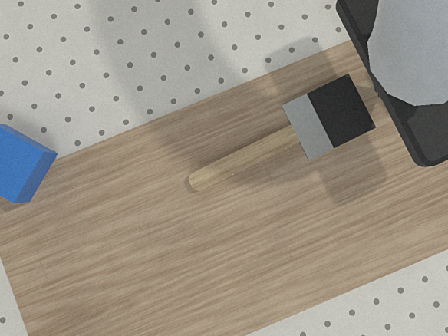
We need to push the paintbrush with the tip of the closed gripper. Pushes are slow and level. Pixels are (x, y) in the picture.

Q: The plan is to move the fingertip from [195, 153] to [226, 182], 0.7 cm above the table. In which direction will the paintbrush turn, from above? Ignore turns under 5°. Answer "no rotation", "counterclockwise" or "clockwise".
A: counterclockwise
